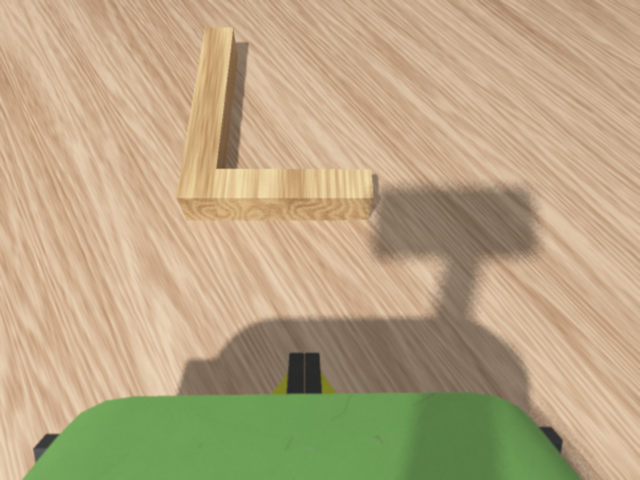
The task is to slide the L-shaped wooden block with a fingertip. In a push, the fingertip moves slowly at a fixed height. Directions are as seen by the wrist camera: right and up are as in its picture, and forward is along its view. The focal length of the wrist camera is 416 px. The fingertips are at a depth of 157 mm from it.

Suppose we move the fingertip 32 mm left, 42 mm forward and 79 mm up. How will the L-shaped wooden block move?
It slides along with almost no turn.

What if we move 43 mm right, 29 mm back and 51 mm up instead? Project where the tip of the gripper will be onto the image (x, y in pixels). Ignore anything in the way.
(440, 221)

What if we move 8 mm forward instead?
(305, 355)

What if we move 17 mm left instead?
(260, 361)

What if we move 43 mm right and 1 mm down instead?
(419, 362)
